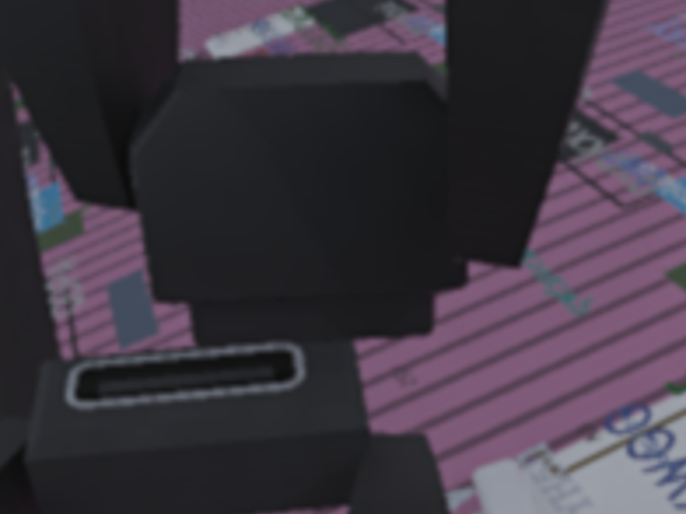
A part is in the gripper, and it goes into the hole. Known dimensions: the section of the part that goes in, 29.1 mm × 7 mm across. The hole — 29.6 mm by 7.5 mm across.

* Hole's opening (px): (184, 375)
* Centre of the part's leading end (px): (313, 326)
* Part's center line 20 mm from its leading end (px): (304, 180)
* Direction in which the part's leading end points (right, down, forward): [-0.07, 0.79, 0.61]
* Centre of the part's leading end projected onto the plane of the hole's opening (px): (318, 392)
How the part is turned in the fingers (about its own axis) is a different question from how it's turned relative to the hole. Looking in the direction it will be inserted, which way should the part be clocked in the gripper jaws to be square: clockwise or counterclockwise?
Clockwise
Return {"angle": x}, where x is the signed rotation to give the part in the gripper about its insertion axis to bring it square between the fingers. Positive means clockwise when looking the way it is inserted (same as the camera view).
{"angle": 20.1}
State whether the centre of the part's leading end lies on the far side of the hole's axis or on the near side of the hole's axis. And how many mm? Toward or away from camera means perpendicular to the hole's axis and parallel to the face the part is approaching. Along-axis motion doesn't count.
Near side, 6.8 mm
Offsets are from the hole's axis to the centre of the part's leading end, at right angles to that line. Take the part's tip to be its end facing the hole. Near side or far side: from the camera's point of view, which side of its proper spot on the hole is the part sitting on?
Near side
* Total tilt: 0.0 deg
